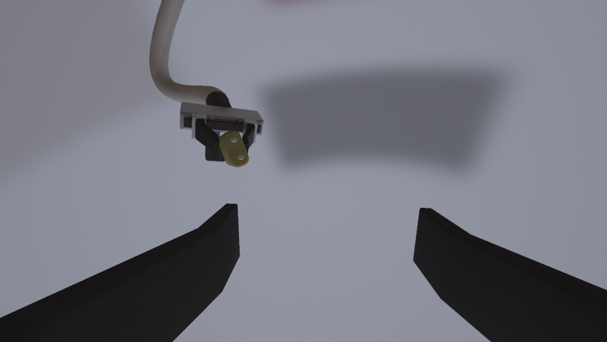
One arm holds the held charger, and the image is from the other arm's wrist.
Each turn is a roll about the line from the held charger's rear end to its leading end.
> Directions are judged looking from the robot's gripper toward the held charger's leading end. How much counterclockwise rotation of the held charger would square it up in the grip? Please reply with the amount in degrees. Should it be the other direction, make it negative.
23
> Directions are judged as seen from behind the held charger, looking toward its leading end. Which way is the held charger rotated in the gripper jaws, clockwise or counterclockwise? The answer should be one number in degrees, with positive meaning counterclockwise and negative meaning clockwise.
-23
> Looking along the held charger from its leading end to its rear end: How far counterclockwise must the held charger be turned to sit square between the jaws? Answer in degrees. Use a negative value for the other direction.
-23
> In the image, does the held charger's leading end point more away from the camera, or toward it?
toward
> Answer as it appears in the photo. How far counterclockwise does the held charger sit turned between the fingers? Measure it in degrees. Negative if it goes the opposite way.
23
